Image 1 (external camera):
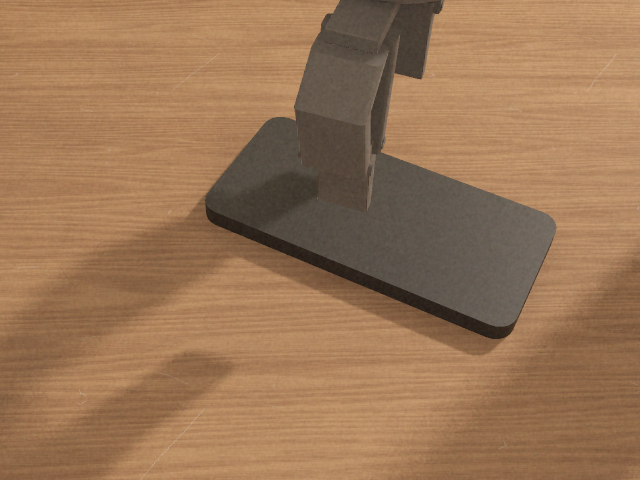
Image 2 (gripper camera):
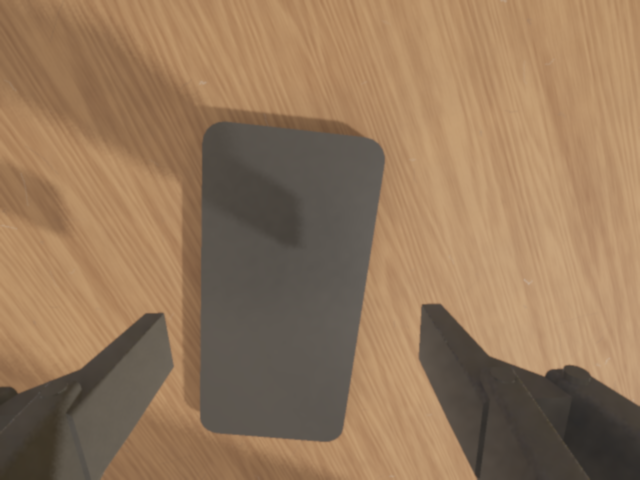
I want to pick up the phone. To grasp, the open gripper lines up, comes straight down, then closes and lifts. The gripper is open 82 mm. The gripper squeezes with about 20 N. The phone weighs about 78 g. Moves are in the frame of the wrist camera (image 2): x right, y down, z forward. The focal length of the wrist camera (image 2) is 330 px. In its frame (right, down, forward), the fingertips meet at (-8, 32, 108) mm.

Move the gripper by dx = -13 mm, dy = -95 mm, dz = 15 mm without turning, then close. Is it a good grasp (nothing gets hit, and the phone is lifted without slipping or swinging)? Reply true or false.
false

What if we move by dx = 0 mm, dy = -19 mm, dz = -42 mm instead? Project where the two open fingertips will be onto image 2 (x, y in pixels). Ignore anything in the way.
(74, 312) and (483, 298)

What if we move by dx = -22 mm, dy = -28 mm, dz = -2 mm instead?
(99, 255) and (354, 246)

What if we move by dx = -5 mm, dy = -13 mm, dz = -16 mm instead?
(126, 312) and (421, 302)

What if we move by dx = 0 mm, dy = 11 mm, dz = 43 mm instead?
(212, 336) and (391, 330)

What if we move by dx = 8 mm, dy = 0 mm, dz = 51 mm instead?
(233, 308) and (403, 303)

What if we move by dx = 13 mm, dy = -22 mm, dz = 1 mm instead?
(210, 274) and (459, 266)

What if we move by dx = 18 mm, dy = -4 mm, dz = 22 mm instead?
(239, 314) and (448, 307)
